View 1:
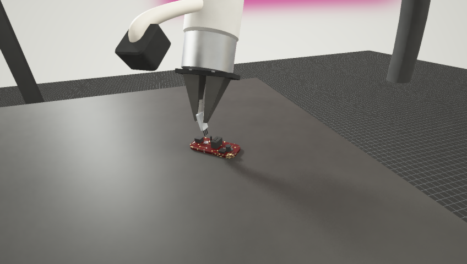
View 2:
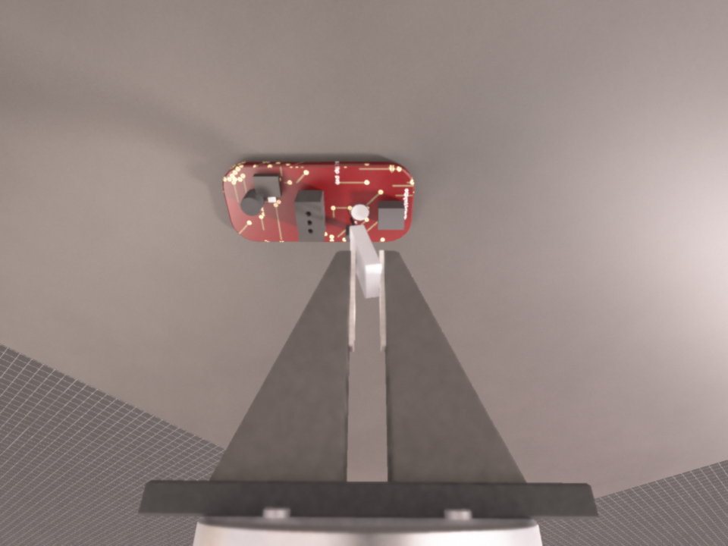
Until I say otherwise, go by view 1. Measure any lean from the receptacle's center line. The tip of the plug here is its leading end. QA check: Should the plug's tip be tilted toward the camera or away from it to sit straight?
The tip should be tilted 7° away from the camera.
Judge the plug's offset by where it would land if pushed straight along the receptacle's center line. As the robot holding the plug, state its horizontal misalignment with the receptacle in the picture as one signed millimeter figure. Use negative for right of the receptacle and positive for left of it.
+13 mm
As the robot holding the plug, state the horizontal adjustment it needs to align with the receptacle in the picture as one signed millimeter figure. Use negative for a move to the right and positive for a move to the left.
-13 mm
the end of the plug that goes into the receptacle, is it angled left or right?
right
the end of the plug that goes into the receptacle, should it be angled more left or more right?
left
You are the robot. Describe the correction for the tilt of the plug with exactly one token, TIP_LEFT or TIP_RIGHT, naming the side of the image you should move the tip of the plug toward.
TIP_LEFT
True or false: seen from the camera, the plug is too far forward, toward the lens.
False
